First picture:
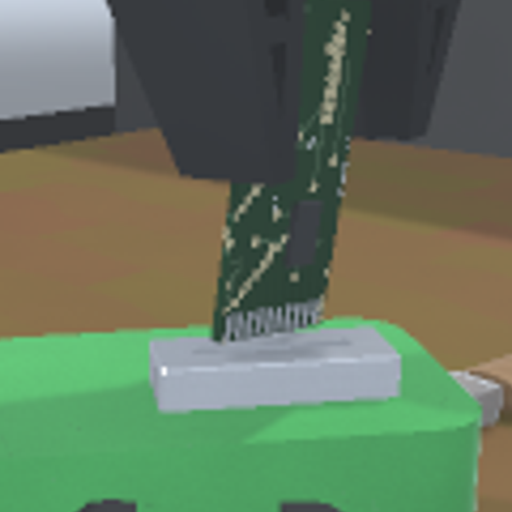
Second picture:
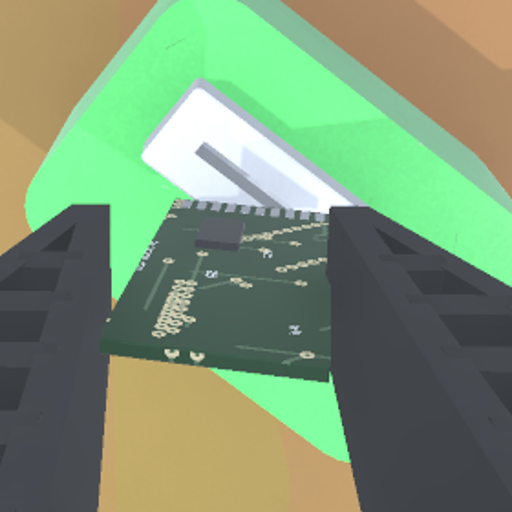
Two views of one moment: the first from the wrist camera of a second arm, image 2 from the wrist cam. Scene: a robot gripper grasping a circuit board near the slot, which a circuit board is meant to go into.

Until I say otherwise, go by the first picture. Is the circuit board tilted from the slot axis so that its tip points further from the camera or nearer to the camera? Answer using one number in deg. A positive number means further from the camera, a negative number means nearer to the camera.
-2
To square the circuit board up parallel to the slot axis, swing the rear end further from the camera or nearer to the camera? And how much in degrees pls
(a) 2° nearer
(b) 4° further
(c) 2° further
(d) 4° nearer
a
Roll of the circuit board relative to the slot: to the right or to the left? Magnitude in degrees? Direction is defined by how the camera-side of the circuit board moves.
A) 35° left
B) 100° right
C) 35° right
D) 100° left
C
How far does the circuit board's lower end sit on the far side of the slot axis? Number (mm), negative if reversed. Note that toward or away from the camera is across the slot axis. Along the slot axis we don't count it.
2.2
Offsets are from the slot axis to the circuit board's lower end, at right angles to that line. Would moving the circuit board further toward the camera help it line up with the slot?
Yes
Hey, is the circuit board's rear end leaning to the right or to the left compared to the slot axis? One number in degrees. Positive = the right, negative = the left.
7
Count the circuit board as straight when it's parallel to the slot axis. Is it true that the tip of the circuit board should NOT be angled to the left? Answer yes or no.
yes
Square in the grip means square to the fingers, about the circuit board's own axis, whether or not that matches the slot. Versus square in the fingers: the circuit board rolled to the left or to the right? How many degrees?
2° left
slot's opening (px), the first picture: (271, 347)
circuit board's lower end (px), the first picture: (267, 332)
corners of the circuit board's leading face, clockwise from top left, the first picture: (210, 341), (313, 322), (321, 325), (218, 344)
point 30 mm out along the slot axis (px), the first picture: (274, 132)
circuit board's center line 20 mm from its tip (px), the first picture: (288, 193)
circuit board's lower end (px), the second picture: (252, 211)
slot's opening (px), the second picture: (262, 195)
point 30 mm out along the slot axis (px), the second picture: (271, 294)
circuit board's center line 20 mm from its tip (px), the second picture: (238, 261)
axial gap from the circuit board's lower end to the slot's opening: 1.4 mm
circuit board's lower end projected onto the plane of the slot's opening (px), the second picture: (252, 207)
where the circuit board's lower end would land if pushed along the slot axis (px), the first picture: (267, 341)
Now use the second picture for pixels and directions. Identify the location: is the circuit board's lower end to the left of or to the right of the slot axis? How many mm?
1.5 mm left
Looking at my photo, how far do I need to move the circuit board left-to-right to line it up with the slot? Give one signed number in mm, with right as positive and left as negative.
+1.5 mm
